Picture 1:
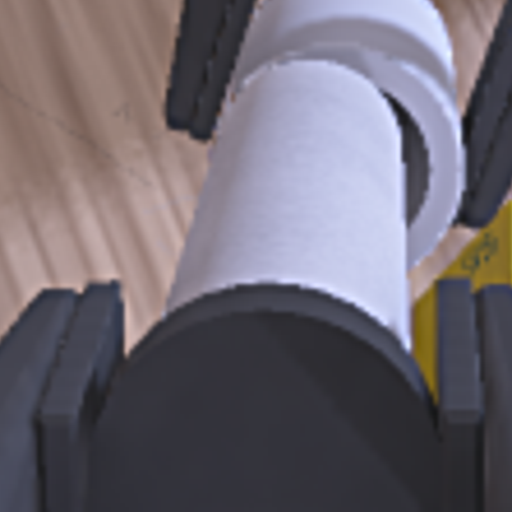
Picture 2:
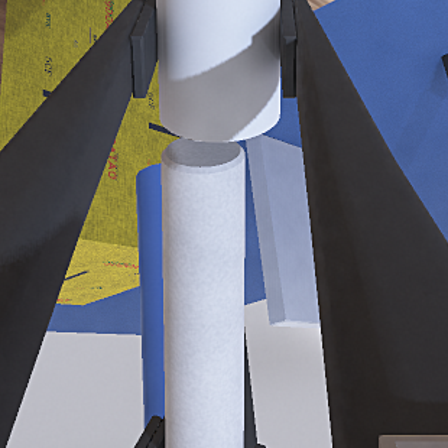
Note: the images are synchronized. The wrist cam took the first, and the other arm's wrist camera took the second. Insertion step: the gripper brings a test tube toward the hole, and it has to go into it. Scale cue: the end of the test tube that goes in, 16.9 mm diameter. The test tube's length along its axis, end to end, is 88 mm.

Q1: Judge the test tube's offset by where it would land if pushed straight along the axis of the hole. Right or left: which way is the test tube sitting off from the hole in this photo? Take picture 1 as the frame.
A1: left
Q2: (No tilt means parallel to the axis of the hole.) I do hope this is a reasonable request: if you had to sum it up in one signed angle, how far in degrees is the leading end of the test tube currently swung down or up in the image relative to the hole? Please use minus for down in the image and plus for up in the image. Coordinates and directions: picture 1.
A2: -2°
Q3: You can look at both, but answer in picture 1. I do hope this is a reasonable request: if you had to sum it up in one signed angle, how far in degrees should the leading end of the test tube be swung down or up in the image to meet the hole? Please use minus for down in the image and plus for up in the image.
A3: +2°
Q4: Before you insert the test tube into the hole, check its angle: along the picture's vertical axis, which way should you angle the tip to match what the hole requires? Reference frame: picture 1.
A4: Up
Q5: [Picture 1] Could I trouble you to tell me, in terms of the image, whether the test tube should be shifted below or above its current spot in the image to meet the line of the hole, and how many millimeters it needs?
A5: Below, 3.7 mm
